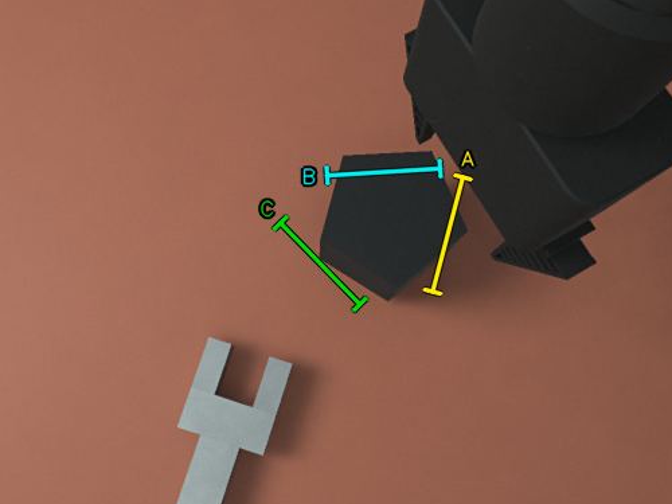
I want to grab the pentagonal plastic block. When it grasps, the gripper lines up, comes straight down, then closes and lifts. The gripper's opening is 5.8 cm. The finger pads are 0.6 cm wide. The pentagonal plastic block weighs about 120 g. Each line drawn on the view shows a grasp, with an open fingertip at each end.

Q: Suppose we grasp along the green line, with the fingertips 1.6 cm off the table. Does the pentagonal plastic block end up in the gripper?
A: No
